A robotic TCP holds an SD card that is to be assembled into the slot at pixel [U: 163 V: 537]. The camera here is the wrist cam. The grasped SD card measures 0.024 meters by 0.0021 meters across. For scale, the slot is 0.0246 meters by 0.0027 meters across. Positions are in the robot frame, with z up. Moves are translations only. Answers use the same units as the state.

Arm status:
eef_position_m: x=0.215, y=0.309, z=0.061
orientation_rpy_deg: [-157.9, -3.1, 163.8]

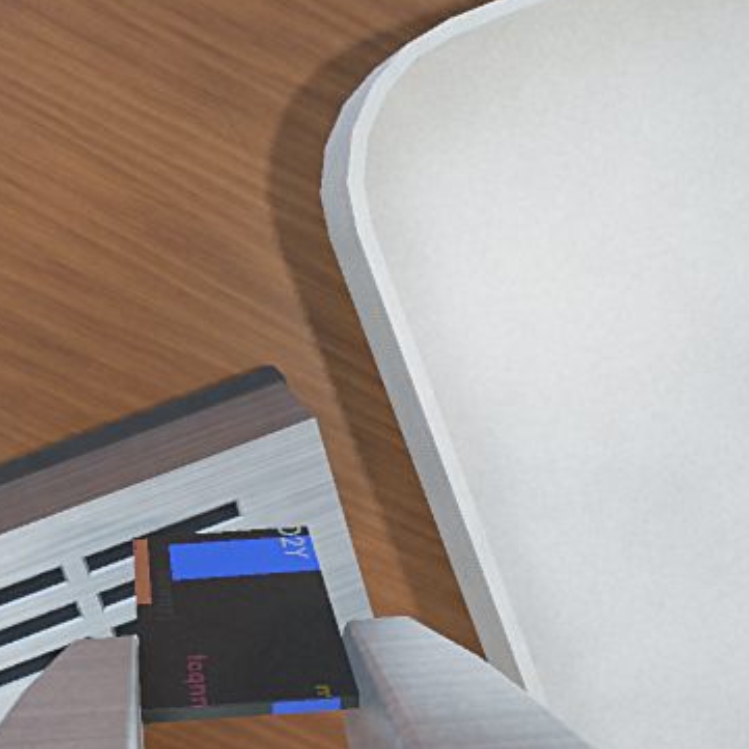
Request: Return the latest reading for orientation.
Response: [-157.9, -3.1, 163.8]
